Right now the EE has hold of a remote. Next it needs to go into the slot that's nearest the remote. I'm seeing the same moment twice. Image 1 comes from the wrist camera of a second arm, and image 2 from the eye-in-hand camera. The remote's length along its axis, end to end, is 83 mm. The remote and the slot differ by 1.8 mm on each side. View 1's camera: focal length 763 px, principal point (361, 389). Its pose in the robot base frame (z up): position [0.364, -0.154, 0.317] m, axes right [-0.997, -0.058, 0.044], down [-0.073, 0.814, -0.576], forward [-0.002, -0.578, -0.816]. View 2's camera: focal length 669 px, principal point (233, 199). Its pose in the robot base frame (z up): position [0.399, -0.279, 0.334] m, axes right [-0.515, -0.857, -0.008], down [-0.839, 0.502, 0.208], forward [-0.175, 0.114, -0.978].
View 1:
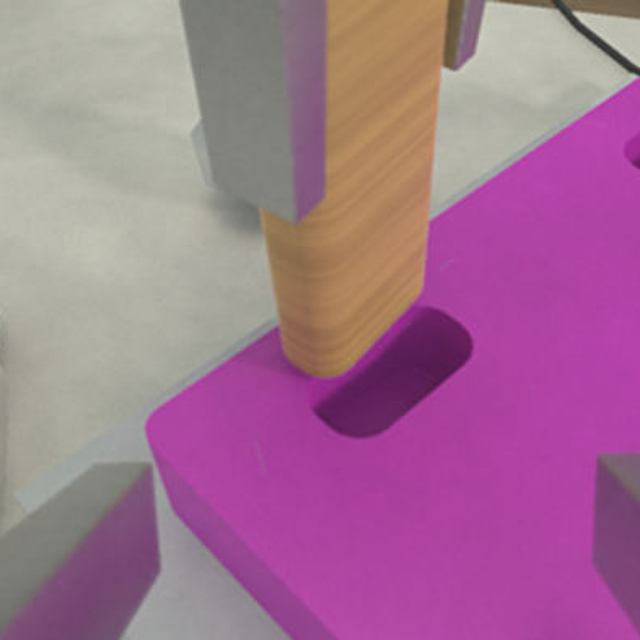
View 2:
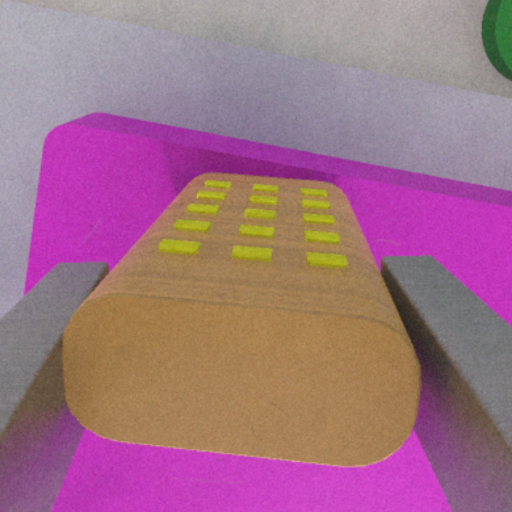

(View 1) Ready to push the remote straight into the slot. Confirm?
Not yet. Tilt the remote's back end 3° to the right and 3° away from the viewer, pivoting on its tip. Twist it 7° clockwise, as seen from its back end. Move the remote 9.4 mm to the right and 11.7 mm toward the viewer. Then slide it straight in.

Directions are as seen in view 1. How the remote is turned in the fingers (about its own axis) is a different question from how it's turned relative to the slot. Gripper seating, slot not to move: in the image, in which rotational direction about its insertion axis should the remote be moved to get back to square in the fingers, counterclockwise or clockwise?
Counterclockwise
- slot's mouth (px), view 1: (392, 367)
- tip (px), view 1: (354, 313)
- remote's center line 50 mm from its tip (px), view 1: (348, 131)
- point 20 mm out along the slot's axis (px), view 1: (400, 307)
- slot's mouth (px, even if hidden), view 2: (240, 268)
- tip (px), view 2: (265, 213)
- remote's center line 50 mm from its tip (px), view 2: (253, 282)
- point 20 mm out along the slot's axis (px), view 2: (241, 298)
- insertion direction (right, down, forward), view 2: [0.01, -0.21, 0.98]
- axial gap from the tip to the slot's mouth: 3.3 mm
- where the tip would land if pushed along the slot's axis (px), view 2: (264, 210)
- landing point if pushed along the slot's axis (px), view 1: (354, 323)

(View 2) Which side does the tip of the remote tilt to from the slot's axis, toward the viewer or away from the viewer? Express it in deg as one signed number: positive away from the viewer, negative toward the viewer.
+1

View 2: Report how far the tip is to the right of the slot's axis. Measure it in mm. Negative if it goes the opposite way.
+6.6
